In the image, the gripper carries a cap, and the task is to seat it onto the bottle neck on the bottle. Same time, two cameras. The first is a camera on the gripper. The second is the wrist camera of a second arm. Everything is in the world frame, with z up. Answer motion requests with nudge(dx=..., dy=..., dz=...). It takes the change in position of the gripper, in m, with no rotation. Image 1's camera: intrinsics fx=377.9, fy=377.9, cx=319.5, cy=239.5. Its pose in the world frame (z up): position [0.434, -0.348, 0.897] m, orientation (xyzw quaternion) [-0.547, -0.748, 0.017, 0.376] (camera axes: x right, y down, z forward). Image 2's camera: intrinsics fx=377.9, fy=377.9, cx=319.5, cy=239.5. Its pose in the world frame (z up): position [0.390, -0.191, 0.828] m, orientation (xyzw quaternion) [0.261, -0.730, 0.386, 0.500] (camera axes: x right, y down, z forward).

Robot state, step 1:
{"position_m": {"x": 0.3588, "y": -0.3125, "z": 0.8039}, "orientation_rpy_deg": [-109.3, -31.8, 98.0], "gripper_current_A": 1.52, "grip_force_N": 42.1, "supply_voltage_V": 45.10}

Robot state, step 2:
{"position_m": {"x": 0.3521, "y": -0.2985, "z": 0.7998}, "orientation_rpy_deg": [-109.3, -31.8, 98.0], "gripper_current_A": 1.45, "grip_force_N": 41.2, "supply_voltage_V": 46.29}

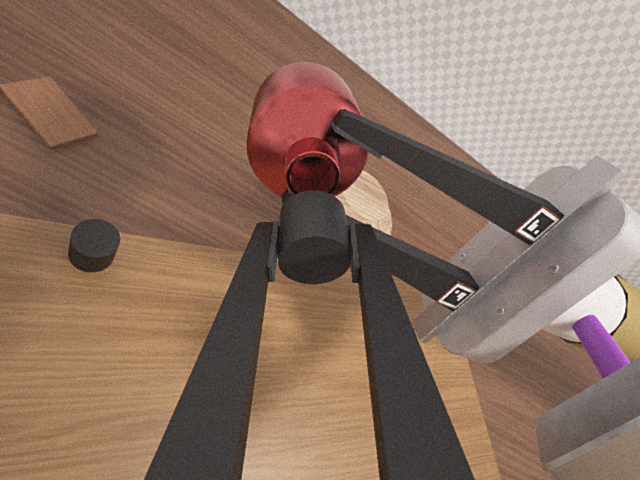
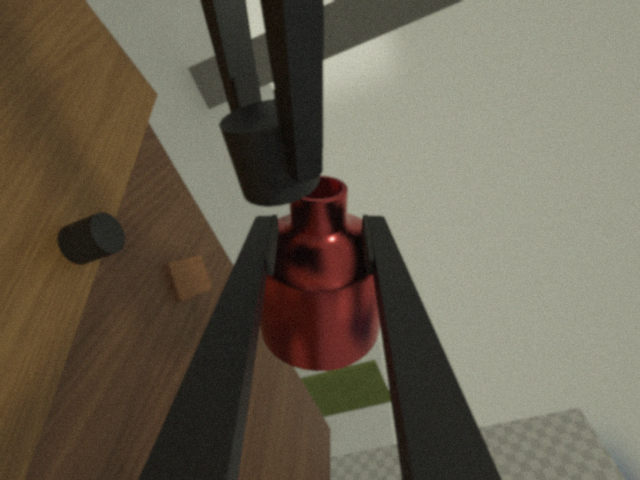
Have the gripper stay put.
nudge(dx=0.0000, dy=0.0000, dz=0.0000)
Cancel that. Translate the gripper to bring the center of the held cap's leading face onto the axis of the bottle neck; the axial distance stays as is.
nudge(dx=-0.0041, dy=-0.0070, dz=0.0108)
